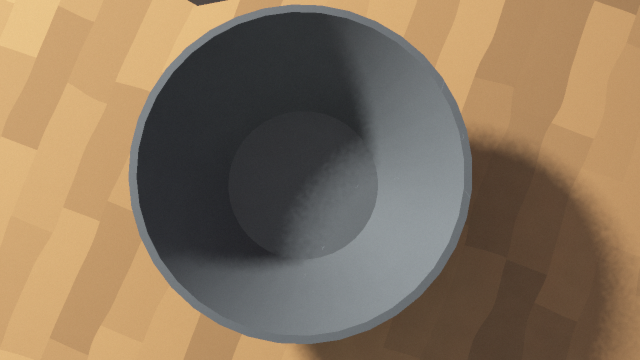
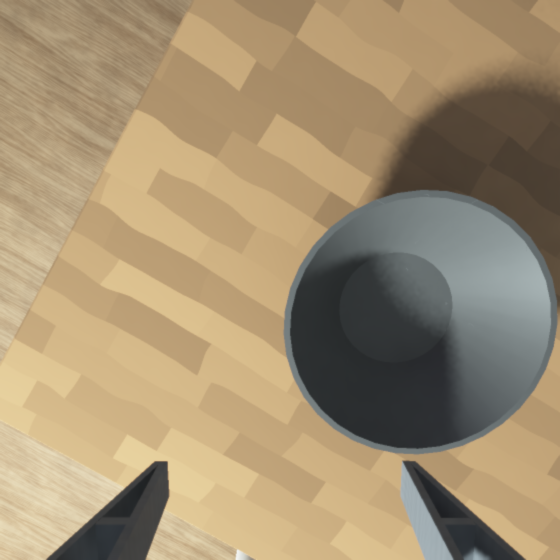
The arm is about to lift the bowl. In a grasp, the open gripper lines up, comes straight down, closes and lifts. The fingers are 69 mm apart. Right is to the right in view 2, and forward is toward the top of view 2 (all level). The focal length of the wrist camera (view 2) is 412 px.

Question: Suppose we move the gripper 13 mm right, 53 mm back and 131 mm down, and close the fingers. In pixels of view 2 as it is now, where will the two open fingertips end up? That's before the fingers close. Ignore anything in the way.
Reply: (249, 422) and (359, 422)

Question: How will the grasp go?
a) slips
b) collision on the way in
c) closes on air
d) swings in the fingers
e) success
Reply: b
